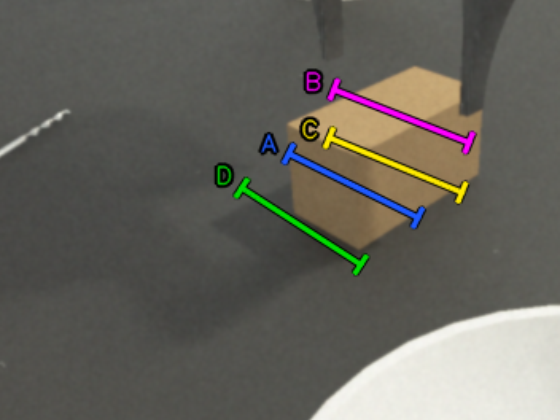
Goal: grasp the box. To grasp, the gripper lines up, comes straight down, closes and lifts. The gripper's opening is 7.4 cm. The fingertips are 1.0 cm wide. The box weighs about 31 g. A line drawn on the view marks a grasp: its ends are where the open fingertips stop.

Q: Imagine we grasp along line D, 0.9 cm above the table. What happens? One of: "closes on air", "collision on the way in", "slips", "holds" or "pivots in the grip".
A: closes on air
